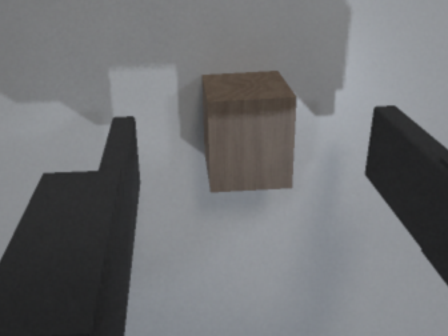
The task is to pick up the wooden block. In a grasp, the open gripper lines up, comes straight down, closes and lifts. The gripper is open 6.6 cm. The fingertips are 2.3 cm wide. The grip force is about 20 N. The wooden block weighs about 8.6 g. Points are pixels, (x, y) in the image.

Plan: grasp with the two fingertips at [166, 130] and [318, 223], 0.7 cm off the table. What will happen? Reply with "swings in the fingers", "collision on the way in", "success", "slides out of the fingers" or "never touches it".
slides out of the fingers
